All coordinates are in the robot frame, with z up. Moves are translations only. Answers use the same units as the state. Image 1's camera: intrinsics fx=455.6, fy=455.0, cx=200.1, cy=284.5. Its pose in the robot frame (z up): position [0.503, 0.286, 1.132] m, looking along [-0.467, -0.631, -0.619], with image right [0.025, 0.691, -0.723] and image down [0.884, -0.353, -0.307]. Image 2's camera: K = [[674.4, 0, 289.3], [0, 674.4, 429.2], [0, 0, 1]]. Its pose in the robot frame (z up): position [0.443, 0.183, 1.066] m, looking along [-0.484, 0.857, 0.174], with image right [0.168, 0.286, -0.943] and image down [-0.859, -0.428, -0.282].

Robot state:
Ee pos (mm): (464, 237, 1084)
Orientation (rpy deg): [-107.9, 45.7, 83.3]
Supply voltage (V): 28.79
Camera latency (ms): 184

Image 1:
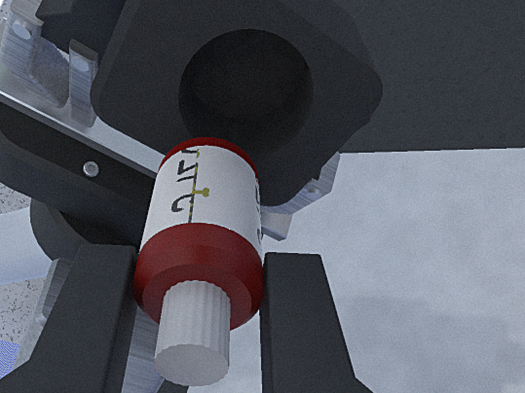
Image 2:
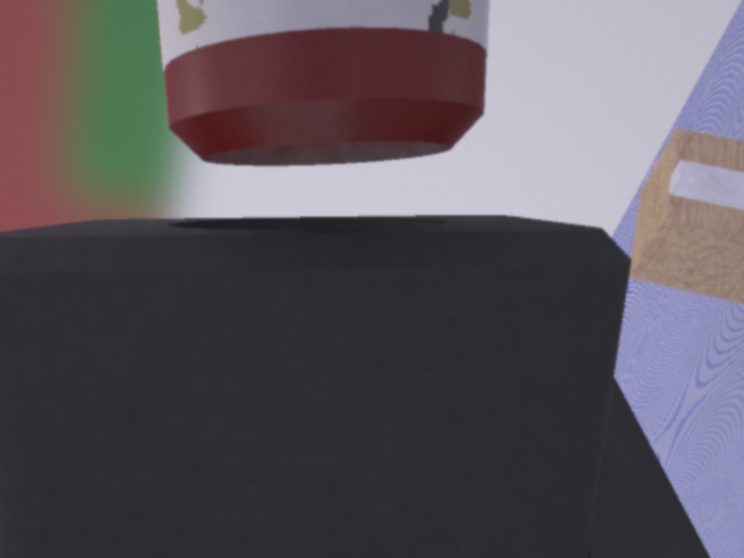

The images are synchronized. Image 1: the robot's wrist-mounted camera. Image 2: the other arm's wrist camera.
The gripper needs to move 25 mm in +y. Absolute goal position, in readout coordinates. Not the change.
(464, 262, 1084)
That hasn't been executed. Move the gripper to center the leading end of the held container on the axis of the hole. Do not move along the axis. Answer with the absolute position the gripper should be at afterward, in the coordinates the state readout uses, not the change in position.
(461, 252, 1089)
